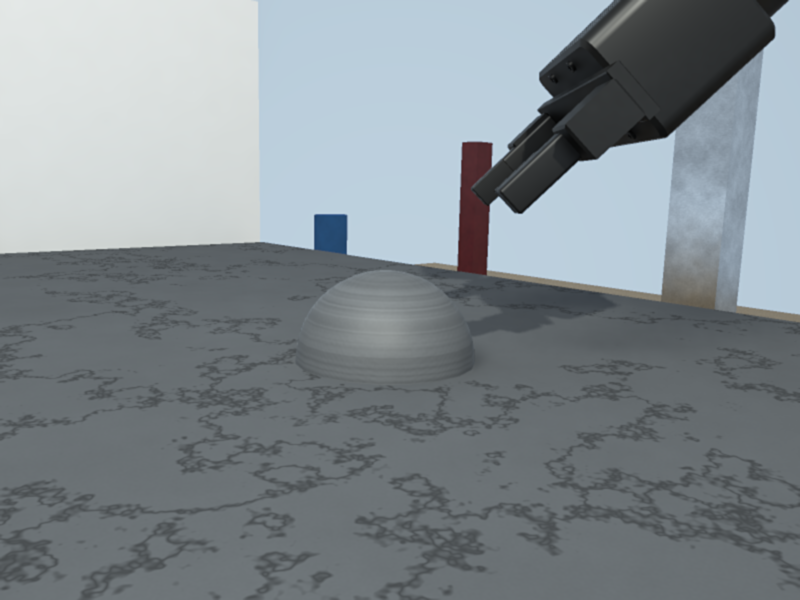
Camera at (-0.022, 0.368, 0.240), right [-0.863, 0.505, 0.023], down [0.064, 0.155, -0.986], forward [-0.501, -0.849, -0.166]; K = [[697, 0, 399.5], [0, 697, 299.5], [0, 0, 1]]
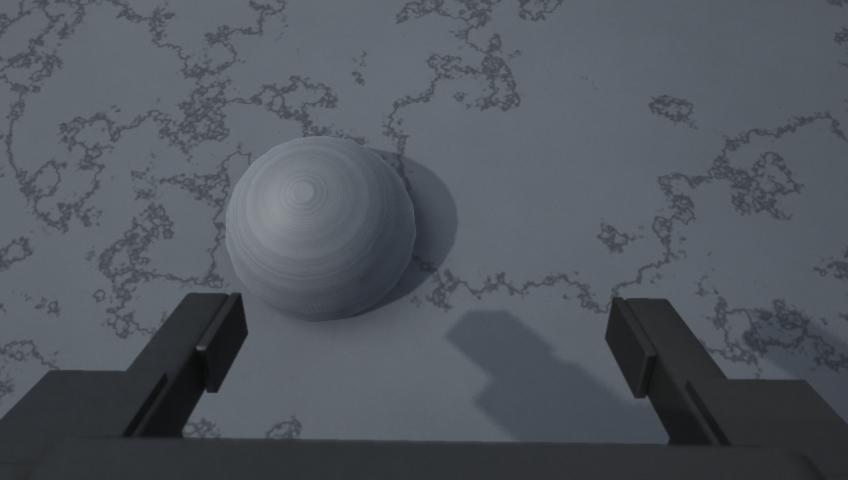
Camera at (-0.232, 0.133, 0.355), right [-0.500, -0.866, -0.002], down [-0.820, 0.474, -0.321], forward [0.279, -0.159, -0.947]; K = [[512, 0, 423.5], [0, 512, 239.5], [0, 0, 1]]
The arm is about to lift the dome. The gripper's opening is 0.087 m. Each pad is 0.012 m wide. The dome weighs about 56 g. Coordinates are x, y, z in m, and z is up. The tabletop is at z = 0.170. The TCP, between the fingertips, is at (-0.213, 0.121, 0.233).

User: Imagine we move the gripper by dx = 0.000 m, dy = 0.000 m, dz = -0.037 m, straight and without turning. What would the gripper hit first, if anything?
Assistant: Nothing
